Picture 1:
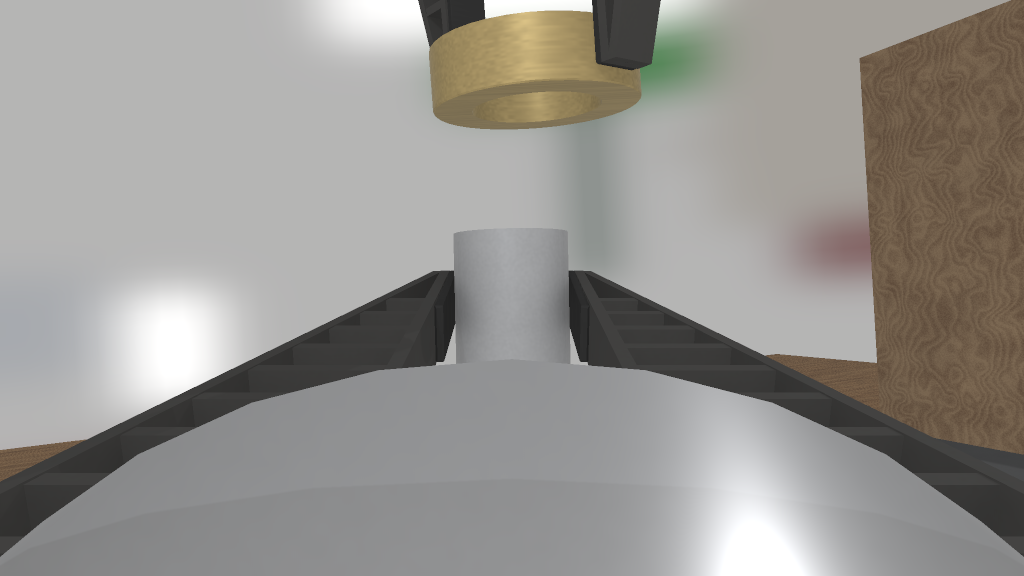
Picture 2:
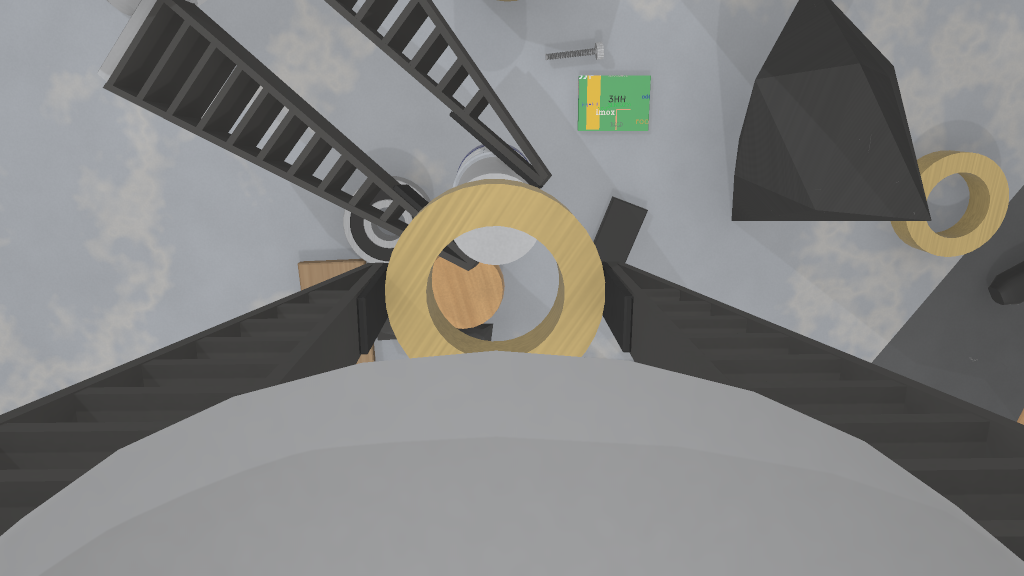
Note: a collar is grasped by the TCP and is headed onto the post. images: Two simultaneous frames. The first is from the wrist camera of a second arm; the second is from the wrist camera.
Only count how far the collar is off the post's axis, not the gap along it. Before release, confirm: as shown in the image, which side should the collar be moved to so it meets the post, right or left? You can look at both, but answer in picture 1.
Left
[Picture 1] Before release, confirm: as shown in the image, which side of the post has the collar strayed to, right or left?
Right
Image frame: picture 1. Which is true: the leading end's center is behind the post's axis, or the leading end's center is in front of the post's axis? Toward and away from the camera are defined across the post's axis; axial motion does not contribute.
behind
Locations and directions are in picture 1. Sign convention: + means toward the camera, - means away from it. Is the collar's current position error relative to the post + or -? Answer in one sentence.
The error is -.
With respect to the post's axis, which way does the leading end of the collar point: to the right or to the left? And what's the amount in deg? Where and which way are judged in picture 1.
2.7 degrees right
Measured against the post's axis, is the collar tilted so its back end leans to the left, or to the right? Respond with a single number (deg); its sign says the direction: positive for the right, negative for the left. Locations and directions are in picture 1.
-2.7
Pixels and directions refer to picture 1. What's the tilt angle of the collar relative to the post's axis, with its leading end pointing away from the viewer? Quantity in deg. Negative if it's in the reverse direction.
2.2
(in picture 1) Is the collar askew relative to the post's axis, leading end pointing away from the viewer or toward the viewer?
away
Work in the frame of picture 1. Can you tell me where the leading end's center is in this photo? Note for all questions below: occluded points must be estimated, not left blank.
(536, 108)
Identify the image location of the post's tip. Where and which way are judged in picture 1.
(510, 233)
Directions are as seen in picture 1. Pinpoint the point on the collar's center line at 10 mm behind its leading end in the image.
(533, 65)
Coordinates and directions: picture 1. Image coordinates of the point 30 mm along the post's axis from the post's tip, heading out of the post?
(507, 100)
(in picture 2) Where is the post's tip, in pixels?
(495, 220)
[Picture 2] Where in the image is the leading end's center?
(495, 280)
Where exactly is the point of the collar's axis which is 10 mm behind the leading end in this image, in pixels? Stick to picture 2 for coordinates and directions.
(495, 290)
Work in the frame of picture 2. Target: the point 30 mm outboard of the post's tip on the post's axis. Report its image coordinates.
(495, 245)
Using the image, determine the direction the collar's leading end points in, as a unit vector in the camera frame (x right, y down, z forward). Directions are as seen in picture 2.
[-0.02, -0.24, 0.97]
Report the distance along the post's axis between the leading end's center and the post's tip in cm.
2.95 cm
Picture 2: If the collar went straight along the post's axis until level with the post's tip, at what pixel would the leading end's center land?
(495, 250)
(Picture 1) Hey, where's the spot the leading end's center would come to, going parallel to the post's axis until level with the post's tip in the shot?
(539, 234)
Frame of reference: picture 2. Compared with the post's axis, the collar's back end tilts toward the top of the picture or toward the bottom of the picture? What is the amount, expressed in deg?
3.5 degrees up
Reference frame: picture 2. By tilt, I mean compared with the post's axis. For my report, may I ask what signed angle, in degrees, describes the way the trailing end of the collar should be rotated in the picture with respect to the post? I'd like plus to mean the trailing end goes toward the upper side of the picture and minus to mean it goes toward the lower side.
-3.5°
